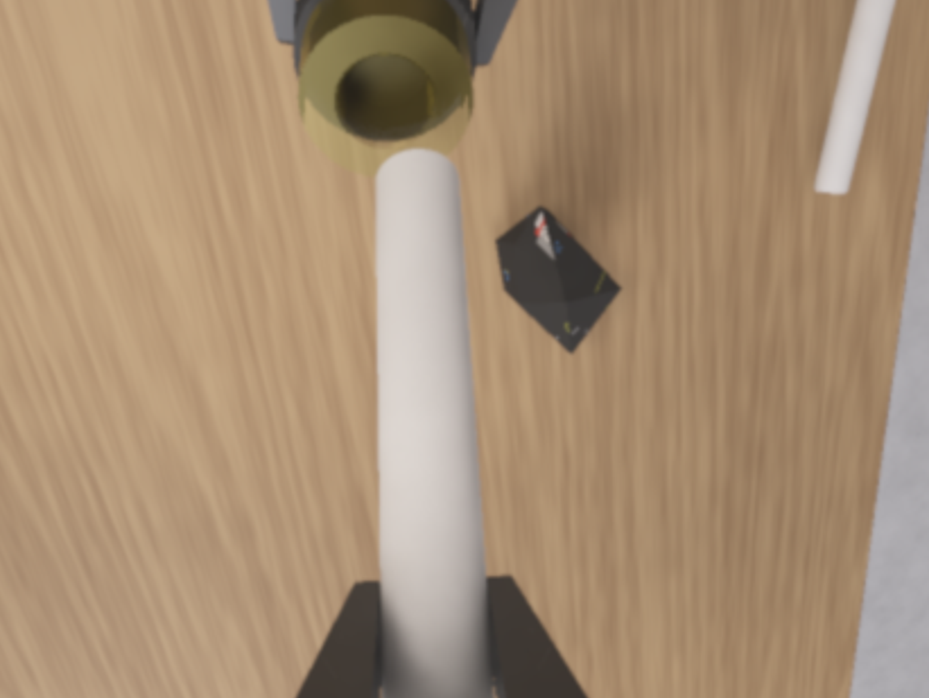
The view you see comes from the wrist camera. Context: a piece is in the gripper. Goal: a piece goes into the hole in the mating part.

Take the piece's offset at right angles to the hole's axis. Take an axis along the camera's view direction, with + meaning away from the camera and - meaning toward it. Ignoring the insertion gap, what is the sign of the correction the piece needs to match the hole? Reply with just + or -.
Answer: -
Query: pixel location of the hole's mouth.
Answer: [386, 103]
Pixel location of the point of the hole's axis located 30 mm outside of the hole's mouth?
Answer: [387, 214]
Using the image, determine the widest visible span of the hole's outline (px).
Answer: 95
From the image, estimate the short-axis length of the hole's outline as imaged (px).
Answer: 88
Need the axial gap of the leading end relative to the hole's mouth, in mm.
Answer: 13
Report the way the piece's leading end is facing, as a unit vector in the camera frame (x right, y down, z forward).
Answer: [-0.03, -0.90, 0.44]
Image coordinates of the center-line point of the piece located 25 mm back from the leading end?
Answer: [421, 292]
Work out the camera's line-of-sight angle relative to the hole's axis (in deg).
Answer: 33
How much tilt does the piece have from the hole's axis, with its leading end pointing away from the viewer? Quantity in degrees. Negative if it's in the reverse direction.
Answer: -6
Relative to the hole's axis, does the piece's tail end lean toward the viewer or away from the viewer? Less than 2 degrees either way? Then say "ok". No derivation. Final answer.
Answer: Away
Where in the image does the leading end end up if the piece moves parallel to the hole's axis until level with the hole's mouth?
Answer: [415, 136]
